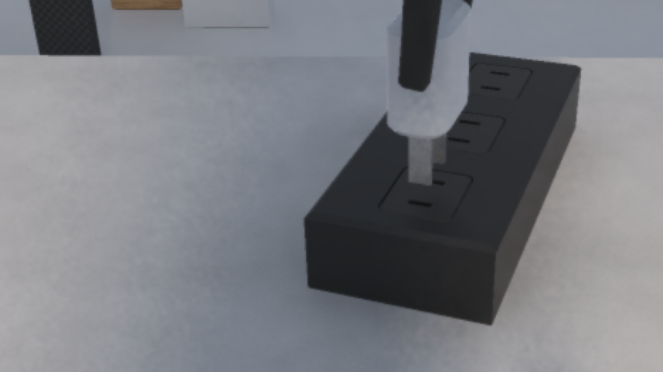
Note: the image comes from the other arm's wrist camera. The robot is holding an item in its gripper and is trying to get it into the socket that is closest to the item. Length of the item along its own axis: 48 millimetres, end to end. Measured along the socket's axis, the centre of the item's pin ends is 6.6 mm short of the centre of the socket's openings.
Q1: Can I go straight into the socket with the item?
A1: Yes. It's lined up and straight, so guide it straight in.

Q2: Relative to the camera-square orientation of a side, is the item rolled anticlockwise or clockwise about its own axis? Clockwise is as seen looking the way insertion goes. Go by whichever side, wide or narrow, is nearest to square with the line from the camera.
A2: clockwise
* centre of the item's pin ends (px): (427, 173)
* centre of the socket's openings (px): (426, 192)
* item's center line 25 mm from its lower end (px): (428, 92)
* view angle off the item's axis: 60 degrees
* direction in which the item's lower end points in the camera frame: [0.03, 0.85, 0.52]
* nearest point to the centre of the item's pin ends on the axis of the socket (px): (426, 172)
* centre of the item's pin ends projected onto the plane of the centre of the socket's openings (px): (427, 192)
